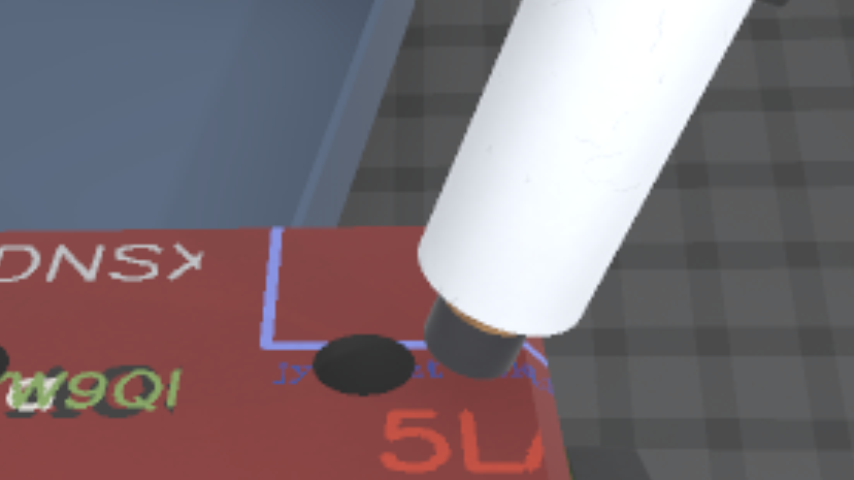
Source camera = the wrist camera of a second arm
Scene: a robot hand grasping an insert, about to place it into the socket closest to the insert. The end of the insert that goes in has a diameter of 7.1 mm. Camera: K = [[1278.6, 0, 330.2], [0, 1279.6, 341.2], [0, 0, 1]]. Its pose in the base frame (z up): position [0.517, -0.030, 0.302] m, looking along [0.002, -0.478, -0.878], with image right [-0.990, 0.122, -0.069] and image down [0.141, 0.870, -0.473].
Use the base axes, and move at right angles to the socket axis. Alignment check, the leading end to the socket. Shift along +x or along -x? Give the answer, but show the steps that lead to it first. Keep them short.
Move right ≈ -7.8 mm, along [-0.99, 0.17, -0.02]
Move to the far side ≈ 2.1 mm, along [-0.14, -0.89, -0.44]
x: -7.8 × -0.99 + 2.1 × -0.14 = 7.4 mm
So: +x
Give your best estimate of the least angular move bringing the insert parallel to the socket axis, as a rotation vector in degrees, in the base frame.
[5, 16, 8]
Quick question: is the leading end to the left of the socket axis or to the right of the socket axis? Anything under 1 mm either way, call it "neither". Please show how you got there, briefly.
Leading end at (467, 347), socket at (363, 363)
Gap along the axis ≈ 3.2 mm
Pushed straight in, it lands at (465, 382)
Its miss has a component of 101.7 px right
Scale that way ≈ 13.12 px/mm
Offset = 101.7 / 13.12 = 7.8 mm
So: Right
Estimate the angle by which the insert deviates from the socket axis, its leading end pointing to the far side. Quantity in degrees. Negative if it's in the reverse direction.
3
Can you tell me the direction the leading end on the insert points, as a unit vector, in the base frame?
[0.39, 0.31, -0.87]
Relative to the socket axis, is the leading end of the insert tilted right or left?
Left
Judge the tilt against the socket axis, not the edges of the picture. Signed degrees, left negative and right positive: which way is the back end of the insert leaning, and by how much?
+18°
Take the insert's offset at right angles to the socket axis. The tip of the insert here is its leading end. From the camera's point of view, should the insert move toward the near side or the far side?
Toward the far side.
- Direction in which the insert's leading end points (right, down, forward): [-0.29, 0.73, 0.61]
